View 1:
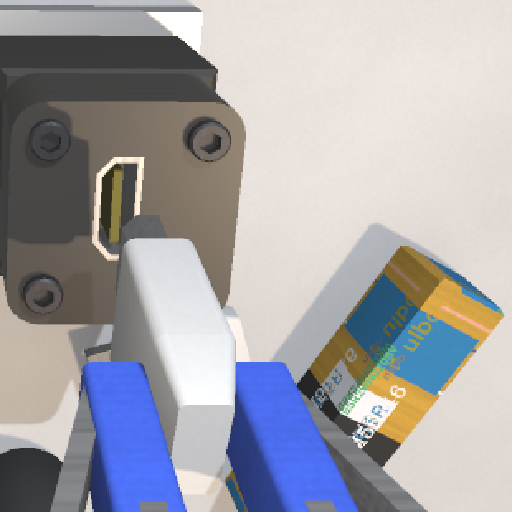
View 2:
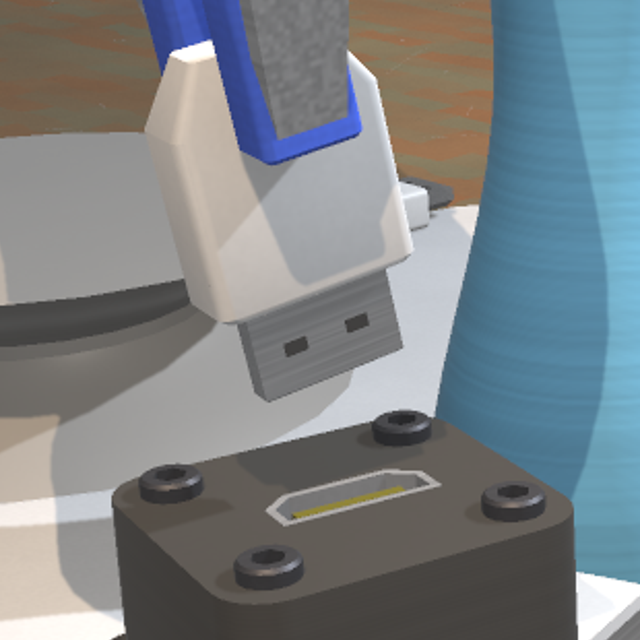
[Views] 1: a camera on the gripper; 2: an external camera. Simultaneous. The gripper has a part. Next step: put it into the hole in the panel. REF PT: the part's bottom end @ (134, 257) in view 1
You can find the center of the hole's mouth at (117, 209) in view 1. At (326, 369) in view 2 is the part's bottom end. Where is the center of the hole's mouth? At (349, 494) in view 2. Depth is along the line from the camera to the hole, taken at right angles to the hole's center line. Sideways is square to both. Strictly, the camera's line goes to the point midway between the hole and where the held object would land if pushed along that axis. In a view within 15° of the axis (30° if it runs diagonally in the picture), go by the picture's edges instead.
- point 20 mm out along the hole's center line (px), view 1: (148, 273)
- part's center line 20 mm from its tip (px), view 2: (277, 168)
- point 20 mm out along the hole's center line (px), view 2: (335, 293)
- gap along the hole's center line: 12.8 mm
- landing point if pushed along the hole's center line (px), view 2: (335, 497)
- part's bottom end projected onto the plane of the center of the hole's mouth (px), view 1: (116, 218)
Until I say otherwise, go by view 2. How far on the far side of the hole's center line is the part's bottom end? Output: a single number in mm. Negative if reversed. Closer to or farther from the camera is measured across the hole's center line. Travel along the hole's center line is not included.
-0.5
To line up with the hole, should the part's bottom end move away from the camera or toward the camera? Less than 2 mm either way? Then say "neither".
neither
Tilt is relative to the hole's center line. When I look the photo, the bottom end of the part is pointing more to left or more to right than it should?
right
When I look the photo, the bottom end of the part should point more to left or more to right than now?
left
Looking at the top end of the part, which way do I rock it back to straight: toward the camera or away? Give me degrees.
Away from the camera, 4°
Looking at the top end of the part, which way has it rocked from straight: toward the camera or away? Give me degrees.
Toward the camera, 4°
